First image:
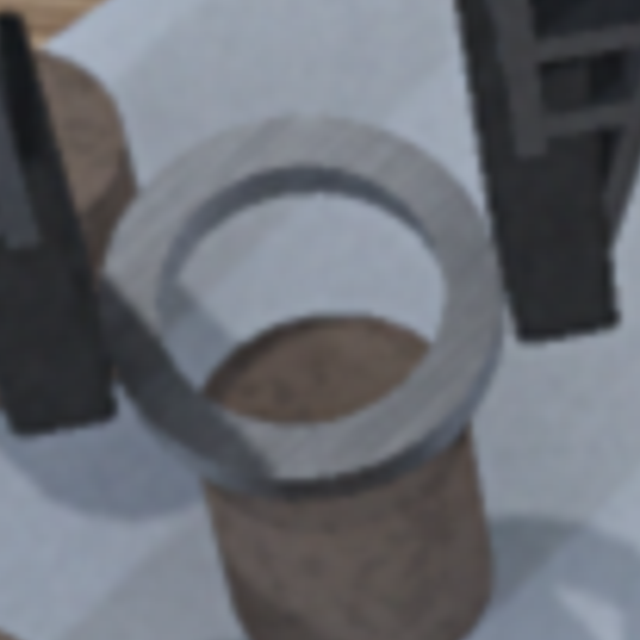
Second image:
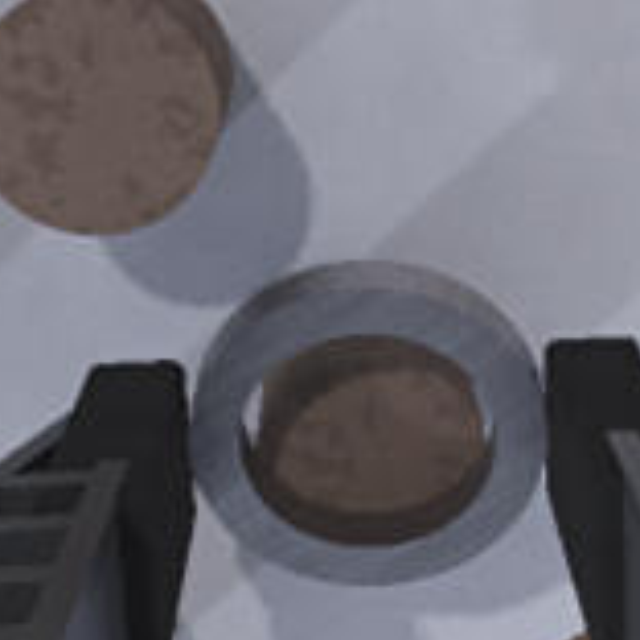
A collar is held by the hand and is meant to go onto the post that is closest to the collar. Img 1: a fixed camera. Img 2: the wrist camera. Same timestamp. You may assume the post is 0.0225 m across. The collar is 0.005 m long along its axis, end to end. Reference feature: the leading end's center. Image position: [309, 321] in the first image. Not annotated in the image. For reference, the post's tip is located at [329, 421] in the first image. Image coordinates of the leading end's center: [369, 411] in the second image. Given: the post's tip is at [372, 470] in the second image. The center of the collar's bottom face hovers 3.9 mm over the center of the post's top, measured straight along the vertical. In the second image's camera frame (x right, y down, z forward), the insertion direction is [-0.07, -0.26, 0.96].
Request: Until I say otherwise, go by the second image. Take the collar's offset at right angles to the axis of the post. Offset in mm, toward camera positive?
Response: 7 mm

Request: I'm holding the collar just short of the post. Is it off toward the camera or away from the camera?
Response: It's off toward the camera.
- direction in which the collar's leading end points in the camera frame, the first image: [-0.05, 0.31, 0.95]

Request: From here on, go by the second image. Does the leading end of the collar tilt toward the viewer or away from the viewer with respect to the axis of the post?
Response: toward

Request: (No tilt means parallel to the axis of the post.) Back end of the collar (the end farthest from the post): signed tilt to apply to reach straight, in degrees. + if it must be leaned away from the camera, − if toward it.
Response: -14°
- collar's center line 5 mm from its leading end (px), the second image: [368, 443]
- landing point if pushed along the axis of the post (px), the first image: [315, 351]
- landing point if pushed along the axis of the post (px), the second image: [368, 396]
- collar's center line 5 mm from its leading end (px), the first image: [301, 295]
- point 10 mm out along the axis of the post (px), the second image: [374, 513]

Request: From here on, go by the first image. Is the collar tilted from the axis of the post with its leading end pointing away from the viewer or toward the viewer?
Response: away
